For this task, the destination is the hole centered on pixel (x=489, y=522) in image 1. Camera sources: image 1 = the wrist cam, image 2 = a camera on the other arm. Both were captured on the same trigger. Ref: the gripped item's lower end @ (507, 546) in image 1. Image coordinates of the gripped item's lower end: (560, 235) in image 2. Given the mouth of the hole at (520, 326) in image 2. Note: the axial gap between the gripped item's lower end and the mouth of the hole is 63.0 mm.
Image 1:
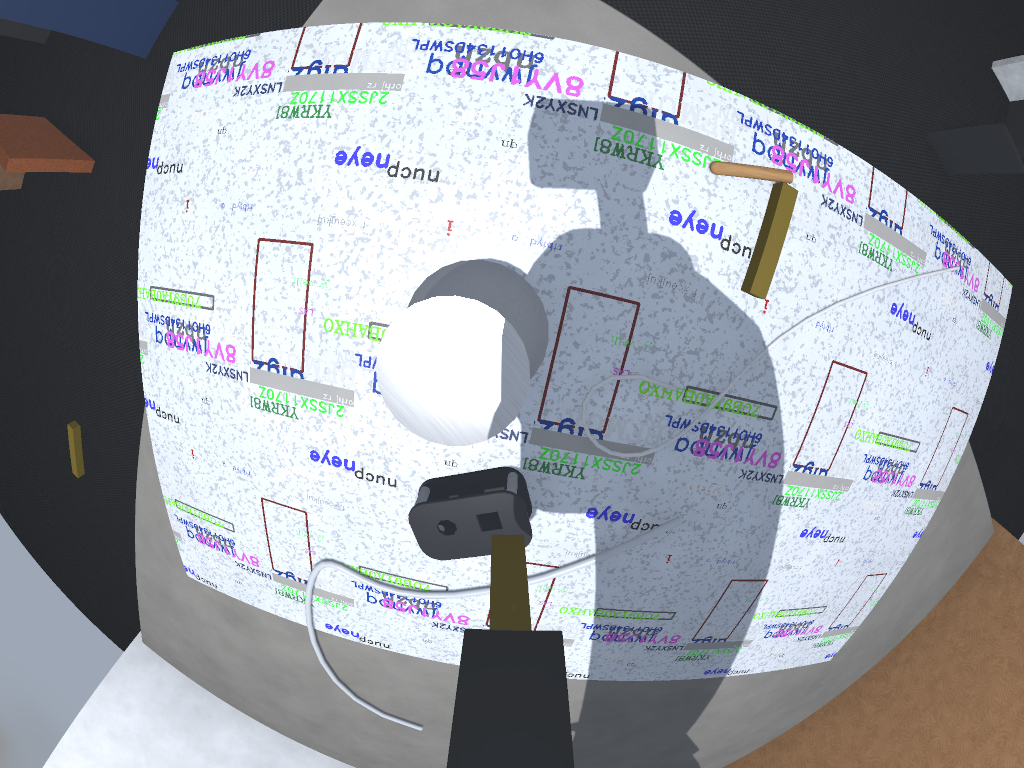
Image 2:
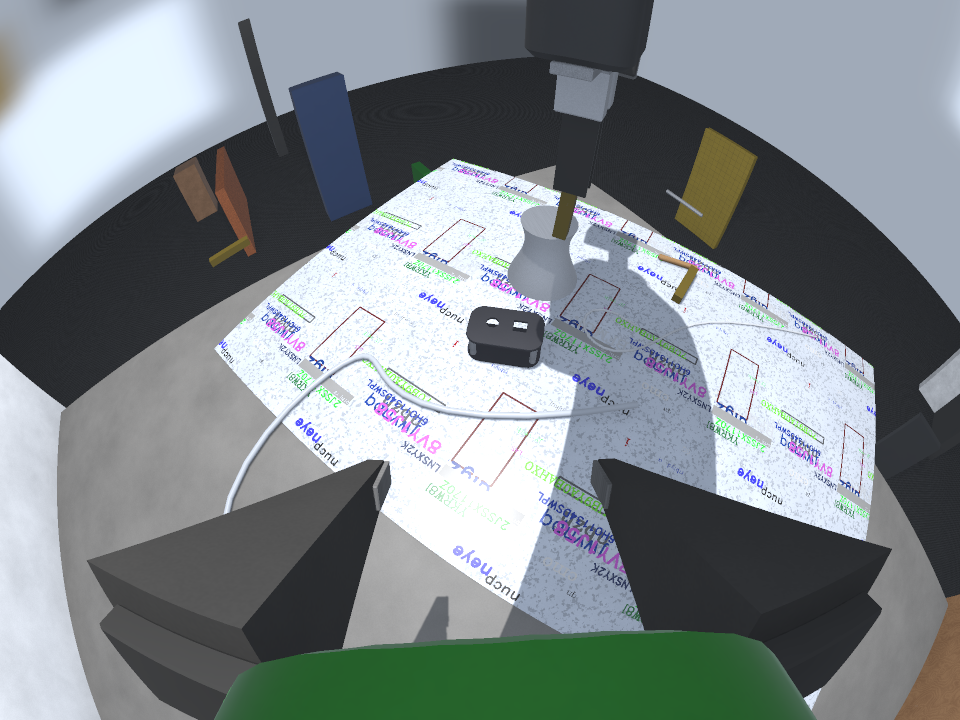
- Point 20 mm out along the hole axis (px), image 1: (485, 549)
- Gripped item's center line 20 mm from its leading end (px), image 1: (508, 593)
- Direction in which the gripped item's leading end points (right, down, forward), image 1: [-0.02, -0.30, 0.95]
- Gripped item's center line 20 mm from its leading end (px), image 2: (565, 212)
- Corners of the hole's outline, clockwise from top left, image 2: (514, 320), (527, 321), (526, 332), (512, 330)
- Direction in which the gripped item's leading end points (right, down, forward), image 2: [-0.04, 0.54, 0.84]
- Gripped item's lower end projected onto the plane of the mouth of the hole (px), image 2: (549, 296)
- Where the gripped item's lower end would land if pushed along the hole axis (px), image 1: (513, 450)
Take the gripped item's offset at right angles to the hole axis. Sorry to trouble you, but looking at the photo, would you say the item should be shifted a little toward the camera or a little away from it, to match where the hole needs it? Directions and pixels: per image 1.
away
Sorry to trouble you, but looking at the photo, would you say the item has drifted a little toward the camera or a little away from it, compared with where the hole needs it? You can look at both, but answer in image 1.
toward
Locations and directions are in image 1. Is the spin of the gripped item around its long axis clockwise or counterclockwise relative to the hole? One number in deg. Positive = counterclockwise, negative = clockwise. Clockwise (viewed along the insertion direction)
-14
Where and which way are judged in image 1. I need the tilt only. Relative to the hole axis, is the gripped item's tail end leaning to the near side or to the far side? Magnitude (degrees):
1 deg to the near side
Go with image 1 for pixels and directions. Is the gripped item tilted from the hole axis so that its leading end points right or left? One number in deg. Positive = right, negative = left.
-3
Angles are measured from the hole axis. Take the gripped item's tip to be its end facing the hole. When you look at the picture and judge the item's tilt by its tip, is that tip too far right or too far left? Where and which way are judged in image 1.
The tip is too far left.
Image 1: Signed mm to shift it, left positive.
7.5 mm
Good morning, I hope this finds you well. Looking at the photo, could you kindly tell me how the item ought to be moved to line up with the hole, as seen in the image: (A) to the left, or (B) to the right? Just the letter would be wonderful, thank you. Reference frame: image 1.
A
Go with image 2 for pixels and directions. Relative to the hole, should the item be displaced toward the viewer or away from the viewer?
Toward the viewer
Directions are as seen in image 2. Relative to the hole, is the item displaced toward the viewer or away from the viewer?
Away from the viewer
